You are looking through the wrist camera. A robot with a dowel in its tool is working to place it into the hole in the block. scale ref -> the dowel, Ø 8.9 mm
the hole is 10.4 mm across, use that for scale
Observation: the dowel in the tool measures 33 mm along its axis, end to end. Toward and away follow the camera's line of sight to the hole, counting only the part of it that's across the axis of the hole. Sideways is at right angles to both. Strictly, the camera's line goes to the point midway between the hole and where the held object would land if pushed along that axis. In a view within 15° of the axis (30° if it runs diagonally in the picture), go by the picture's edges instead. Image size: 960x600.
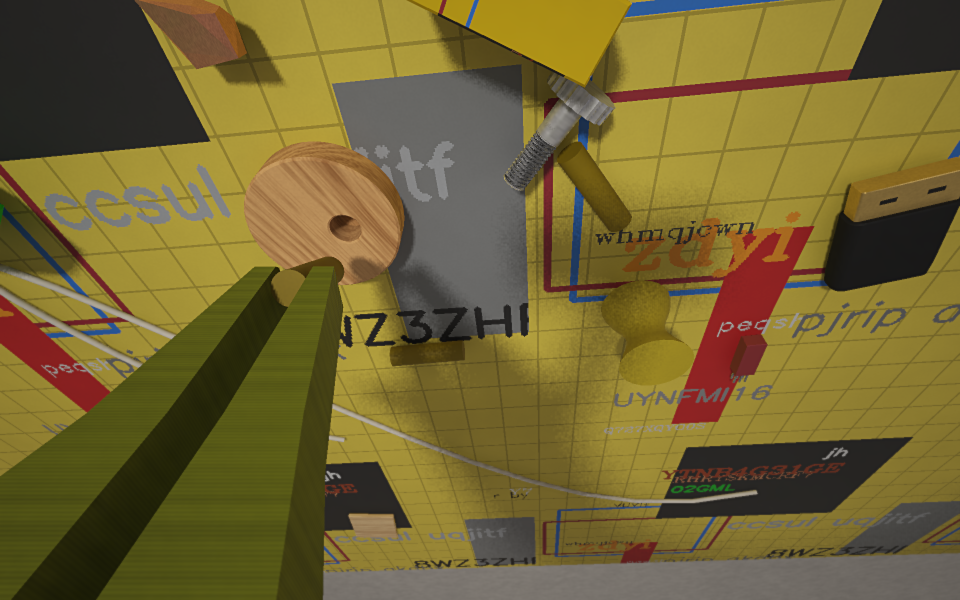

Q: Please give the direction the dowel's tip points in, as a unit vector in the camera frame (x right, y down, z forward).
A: [-0.04, -0.19, 0.98]
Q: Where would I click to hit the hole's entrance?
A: (345, 229)
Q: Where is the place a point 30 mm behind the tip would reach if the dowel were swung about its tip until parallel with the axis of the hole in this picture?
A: (301, 345)
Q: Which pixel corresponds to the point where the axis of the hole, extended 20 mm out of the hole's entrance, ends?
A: (330, 268)
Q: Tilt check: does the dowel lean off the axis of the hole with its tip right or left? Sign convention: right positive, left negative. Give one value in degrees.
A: 12
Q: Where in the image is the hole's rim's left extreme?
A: (329, 223)
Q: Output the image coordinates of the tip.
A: (329, 270)
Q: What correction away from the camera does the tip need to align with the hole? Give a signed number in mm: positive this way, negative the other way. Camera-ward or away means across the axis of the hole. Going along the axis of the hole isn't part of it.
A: -3.2
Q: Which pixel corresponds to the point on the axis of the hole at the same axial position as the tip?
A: (332, 263)
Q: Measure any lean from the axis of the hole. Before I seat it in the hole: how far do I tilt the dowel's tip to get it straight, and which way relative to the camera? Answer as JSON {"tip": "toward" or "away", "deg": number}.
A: {"tip": "toward", "deg": 30}
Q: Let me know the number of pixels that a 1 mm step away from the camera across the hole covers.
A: 2.4
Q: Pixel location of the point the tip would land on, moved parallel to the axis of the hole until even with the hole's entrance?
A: (342, 236)
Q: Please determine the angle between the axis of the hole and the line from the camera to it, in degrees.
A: 38 degrees
